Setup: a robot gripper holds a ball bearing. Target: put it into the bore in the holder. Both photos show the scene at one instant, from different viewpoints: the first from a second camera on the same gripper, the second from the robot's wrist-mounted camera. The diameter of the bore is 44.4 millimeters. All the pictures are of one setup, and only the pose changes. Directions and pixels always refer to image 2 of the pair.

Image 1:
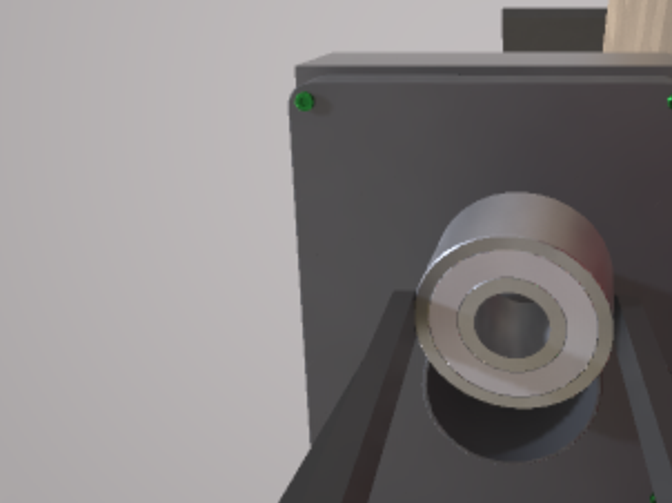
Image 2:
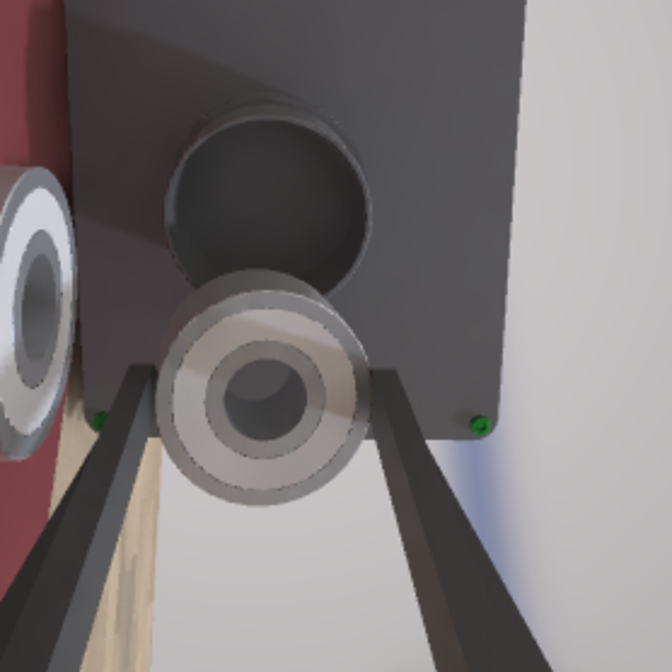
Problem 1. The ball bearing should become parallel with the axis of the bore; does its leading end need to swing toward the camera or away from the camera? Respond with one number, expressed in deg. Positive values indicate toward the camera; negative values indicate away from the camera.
+7

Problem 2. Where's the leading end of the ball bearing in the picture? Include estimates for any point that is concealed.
(254, 364)

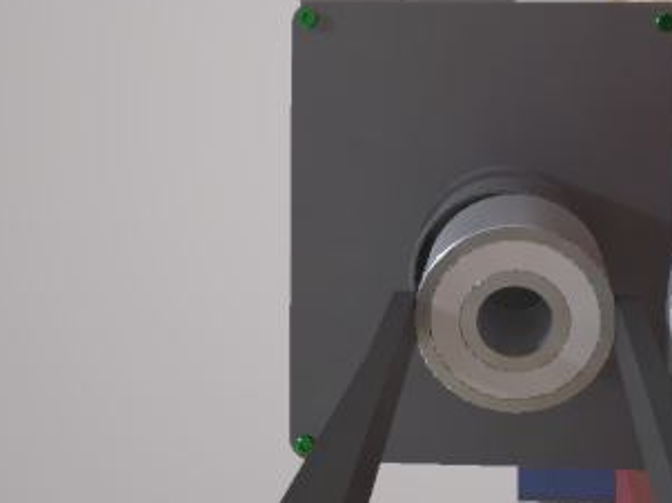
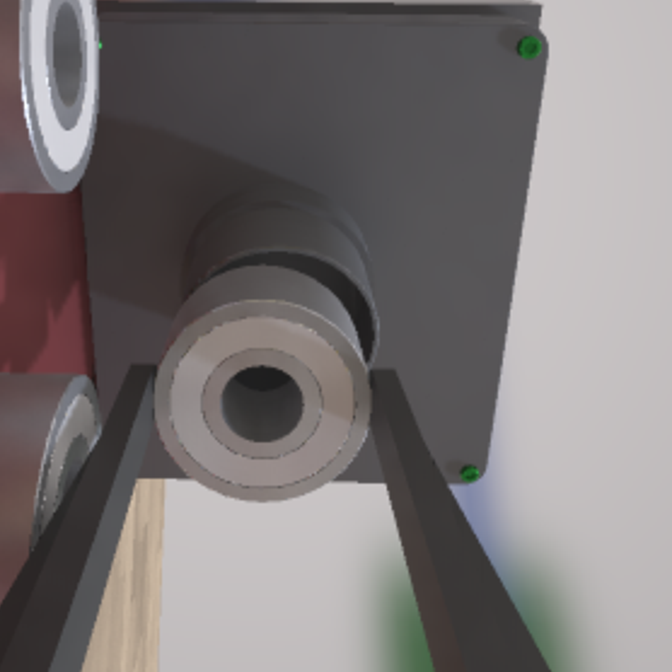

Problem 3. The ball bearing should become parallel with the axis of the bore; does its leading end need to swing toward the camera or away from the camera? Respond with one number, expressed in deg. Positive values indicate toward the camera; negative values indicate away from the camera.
+9

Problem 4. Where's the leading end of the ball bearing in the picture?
(262, 357)
